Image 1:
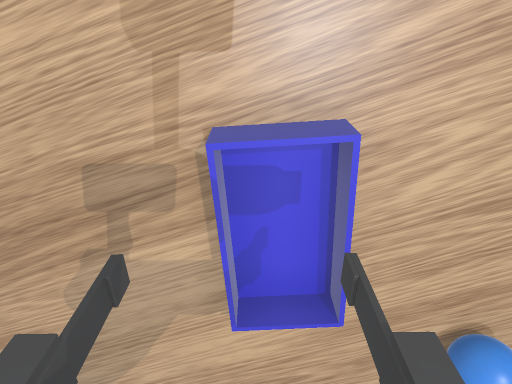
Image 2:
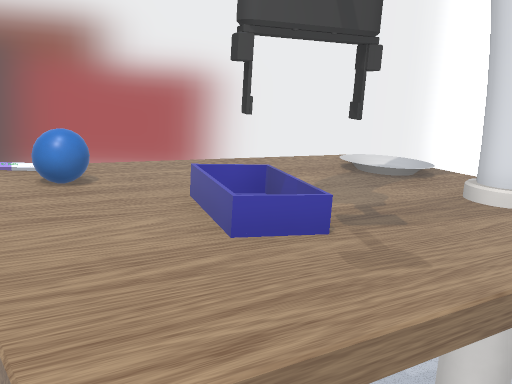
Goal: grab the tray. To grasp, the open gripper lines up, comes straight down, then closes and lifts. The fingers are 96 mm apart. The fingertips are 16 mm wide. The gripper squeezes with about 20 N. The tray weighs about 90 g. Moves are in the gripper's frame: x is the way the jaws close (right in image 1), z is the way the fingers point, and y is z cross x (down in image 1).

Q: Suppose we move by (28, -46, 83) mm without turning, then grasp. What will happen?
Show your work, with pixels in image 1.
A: Open fingertips: (206, 118) and (362, 117)
Their height above the table: 13 mm
Way in: clear.
The fingers overlap it by 22 mm from their tips.
They meet a corner or a slope.
That's too steep for friction to hold.
Answer: It slips out as the fingers close.
